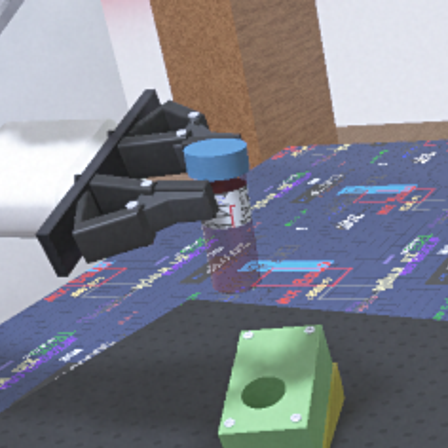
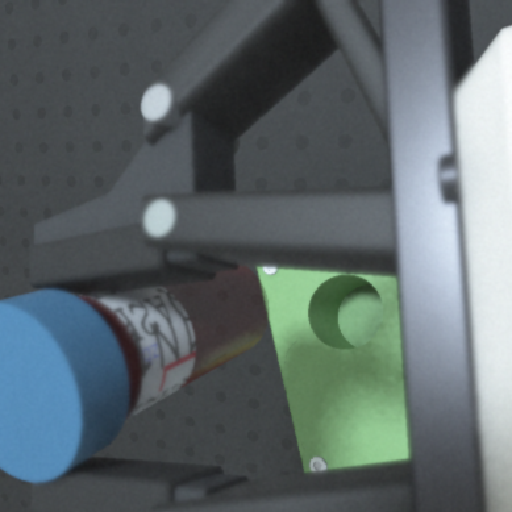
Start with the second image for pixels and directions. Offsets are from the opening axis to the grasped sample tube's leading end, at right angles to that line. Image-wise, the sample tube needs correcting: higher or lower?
Higher

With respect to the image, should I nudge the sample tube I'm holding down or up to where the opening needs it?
up

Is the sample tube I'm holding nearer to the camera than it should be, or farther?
It's farther than it should be.

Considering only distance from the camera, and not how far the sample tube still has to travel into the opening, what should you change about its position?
Move it closer to the camera

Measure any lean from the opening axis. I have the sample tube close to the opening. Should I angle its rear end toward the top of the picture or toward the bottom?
Top

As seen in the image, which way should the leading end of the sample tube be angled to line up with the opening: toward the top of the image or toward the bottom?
bottom

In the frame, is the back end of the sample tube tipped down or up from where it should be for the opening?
down
